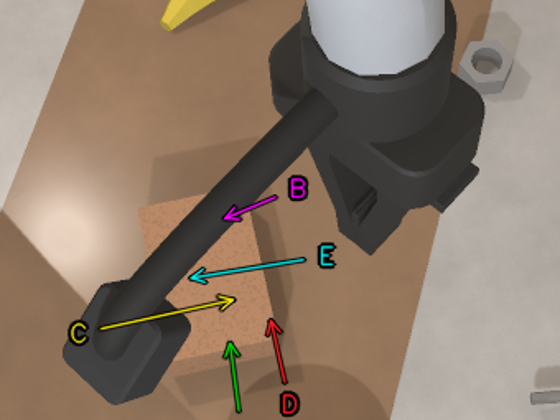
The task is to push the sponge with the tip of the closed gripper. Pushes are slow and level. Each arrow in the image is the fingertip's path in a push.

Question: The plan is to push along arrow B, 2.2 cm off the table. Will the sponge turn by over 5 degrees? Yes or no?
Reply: Yes
